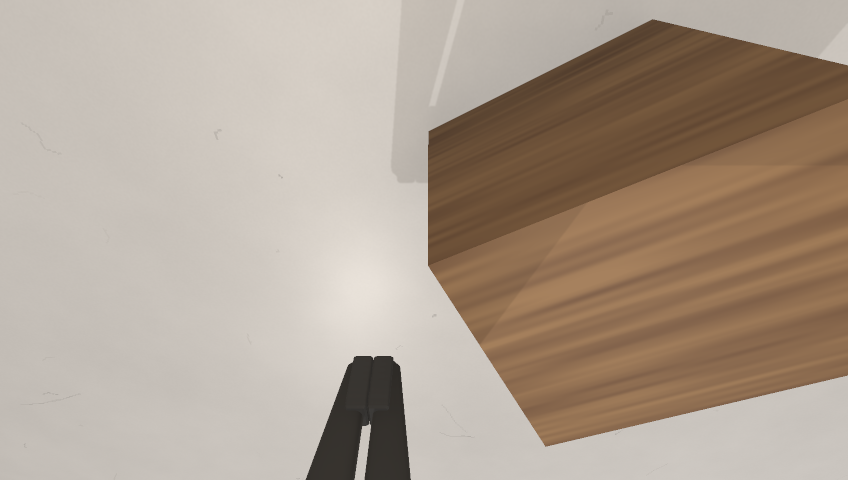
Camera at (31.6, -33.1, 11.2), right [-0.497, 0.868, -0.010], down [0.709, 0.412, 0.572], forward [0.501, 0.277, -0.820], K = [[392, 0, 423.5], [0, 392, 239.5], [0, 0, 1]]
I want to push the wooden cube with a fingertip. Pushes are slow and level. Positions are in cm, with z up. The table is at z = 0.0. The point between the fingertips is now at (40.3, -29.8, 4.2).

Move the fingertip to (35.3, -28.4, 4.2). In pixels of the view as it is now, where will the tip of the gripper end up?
(527, 263)

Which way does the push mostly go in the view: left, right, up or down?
right

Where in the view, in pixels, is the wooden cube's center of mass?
(599, 229)

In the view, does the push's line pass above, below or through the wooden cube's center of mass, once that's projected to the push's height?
Above it

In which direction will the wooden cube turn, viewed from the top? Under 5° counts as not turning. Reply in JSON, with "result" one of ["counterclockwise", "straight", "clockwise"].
{"result": "clockwise"}

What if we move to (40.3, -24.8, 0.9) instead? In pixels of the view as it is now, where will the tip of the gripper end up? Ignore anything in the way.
(501, 335)

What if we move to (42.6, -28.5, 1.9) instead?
(384, 358)

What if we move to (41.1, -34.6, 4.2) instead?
(189, 321)

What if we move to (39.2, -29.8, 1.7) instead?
(398, 281)

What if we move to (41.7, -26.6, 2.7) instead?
(444, 382)

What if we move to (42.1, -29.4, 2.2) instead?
(368, 348)
